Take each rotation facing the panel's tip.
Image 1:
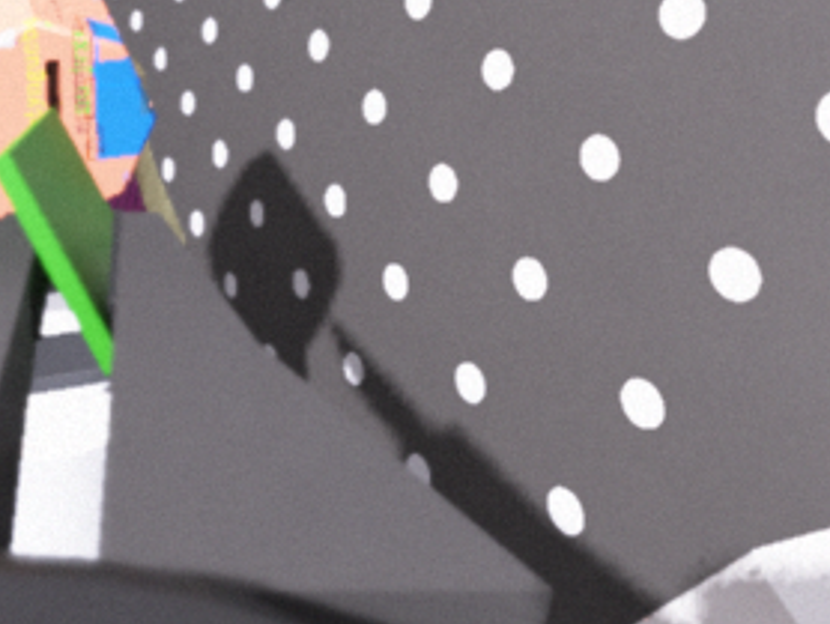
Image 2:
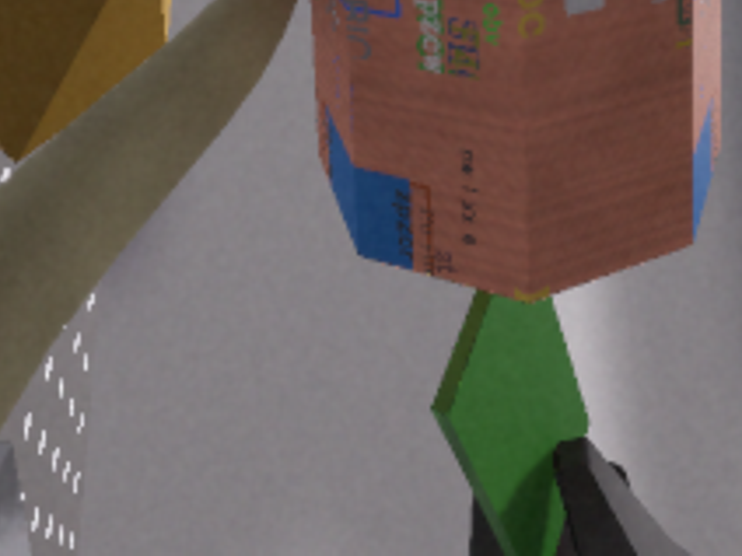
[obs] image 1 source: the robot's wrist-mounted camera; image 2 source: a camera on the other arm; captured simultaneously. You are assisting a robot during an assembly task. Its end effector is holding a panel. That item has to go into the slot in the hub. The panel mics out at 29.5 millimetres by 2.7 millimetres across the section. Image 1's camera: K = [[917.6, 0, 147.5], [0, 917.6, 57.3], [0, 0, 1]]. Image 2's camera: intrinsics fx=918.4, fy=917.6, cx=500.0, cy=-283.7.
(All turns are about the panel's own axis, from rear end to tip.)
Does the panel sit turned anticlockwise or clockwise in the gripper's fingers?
clockwise

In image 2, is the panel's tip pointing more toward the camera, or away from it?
toward

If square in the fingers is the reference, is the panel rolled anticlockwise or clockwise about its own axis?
clockwise
